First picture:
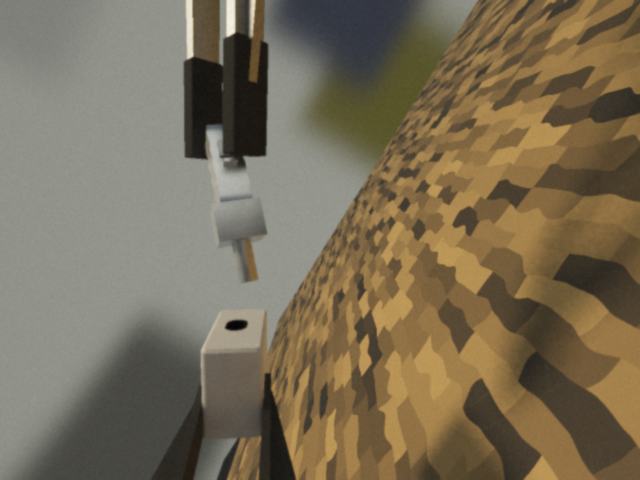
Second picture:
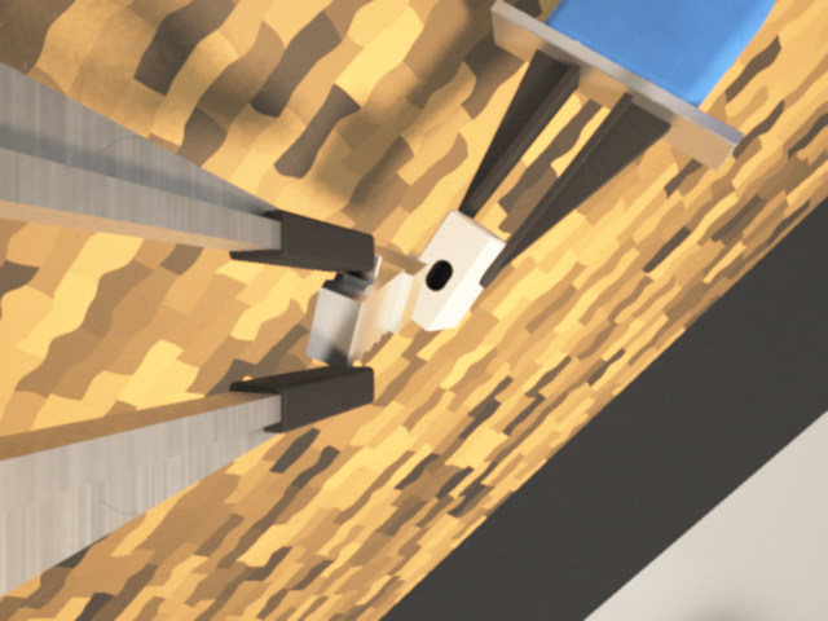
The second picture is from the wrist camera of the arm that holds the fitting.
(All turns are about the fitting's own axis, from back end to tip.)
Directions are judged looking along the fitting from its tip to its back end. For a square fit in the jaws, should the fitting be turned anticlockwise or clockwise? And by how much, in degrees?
clockwise, 22°
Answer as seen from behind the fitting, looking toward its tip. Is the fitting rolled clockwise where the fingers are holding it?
yes
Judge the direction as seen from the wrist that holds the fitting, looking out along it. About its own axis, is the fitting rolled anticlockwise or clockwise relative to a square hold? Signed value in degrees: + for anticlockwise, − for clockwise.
-22
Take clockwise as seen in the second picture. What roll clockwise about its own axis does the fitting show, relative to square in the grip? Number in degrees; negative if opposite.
22
